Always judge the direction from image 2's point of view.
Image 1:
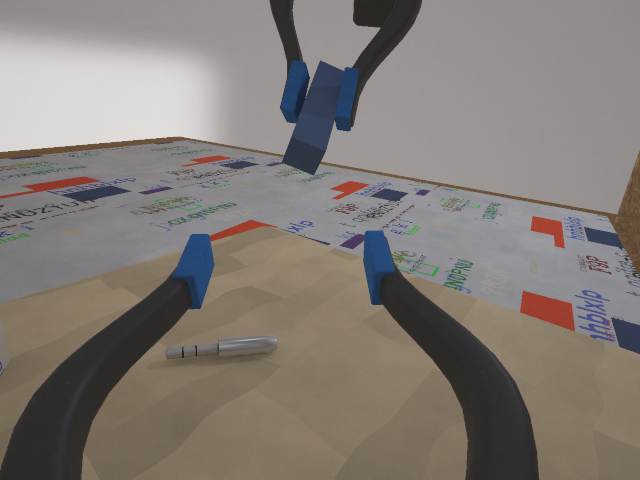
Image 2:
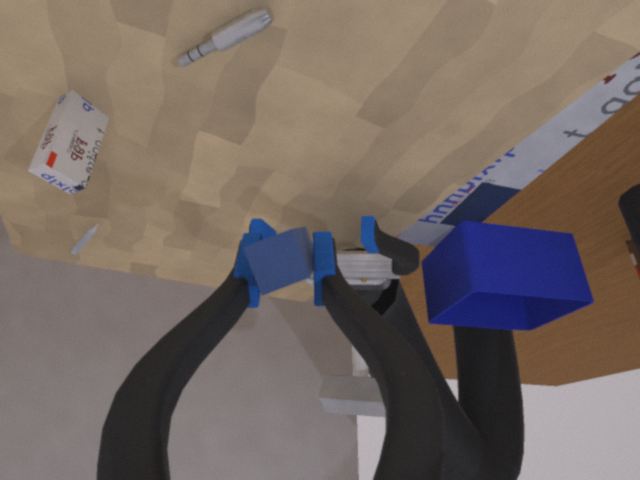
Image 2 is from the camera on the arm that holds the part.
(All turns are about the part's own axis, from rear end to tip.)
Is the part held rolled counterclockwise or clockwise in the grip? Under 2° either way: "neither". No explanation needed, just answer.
Counterclockwise
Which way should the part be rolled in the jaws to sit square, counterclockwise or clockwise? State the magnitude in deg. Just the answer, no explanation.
20° clockwise
